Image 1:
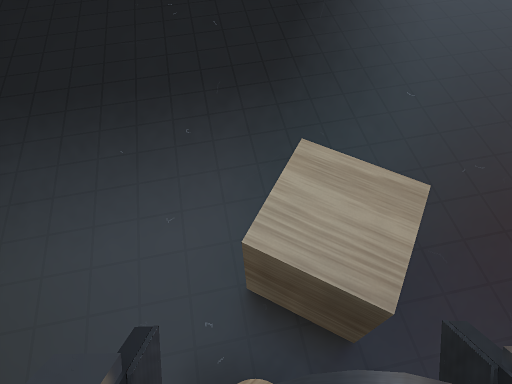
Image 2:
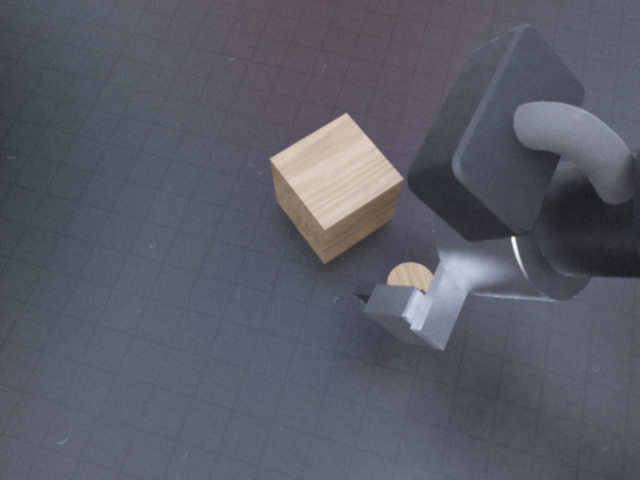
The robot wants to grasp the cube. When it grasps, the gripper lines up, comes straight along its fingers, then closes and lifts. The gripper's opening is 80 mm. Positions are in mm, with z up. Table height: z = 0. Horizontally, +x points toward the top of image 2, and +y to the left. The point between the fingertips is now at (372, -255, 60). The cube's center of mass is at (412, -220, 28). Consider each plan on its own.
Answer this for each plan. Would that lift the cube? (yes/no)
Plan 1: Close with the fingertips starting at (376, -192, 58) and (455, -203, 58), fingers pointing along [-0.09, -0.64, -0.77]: no
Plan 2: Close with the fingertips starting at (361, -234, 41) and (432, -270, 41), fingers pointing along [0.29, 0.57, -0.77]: no
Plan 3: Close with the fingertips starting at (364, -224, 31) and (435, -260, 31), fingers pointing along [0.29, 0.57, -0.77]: no
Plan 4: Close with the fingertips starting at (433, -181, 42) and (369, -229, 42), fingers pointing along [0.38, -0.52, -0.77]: yes
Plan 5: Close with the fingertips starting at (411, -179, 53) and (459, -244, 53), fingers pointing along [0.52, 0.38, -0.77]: yes
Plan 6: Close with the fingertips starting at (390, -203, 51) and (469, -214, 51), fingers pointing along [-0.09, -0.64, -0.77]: no
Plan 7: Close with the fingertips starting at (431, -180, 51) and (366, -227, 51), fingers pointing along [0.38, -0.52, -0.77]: yes
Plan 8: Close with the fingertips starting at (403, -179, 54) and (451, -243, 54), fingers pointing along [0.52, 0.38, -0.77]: yes
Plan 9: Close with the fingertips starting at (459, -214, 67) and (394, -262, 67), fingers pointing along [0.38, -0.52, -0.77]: no
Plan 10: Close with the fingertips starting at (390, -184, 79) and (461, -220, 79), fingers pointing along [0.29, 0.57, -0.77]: no
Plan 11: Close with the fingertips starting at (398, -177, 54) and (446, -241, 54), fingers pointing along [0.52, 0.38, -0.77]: yes
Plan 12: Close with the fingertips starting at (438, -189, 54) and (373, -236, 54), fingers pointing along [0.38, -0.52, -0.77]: yes
